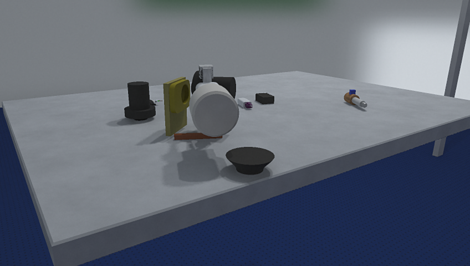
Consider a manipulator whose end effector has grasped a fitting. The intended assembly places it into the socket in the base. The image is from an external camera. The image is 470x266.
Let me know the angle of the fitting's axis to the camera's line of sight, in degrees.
69

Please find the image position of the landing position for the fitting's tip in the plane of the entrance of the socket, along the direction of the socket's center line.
(185, 87)

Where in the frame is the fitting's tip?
(193, 88)

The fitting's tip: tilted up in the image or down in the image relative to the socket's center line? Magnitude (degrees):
2° down

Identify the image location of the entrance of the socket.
(185, 94)

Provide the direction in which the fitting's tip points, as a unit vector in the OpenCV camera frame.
[-0.96, -0.06, 0.26]

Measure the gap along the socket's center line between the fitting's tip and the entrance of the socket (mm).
14.8

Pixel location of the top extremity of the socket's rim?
(185, 84)

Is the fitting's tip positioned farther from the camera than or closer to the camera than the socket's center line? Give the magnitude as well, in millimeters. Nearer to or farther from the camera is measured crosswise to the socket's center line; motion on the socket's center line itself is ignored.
Hard to tell from this view: somewhere between 14.0 mm closer and 4.0 mm farther. I'd look again from closer, or from another side.

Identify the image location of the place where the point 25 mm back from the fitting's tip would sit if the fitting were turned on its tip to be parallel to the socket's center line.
(208, 88)

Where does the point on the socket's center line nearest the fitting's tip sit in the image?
(193, 94)
